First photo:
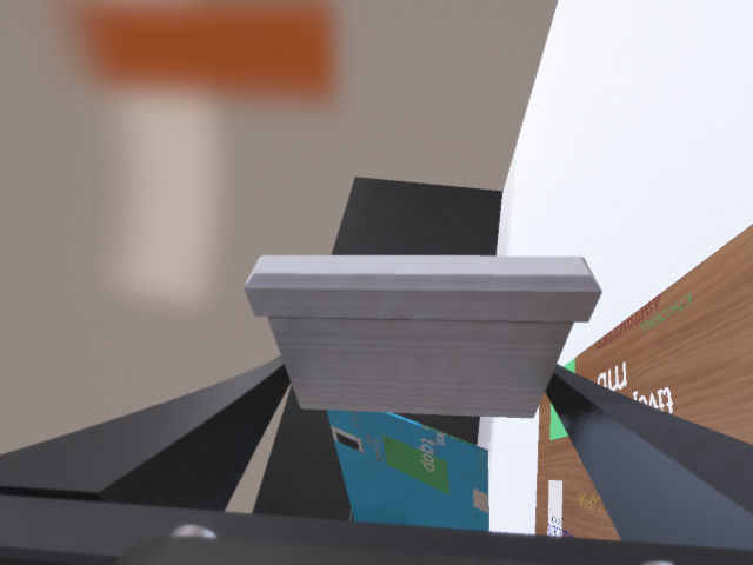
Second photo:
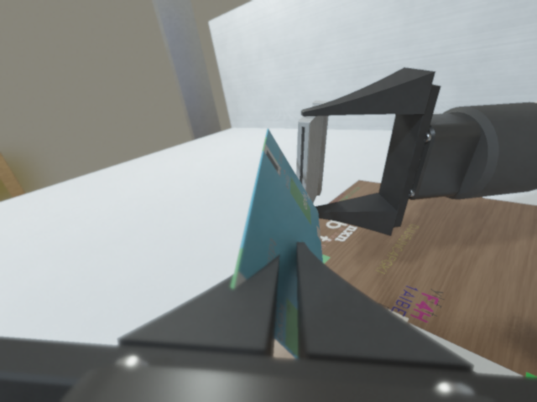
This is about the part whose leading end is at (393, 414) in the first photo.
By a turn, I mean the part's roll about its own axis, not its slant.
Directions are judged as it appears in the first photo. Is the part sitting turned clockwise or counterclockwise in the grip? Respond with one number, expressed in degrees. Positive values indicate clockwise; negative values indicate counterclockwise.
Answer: 29

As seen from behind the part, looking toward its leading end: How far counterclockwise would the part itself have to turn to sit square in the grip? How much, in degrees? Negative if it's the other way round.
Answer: -29

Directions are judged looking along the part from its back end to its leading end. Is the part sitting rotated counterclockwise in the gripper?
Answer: Yes

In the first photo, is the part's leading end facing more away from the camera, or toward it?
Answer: Toward
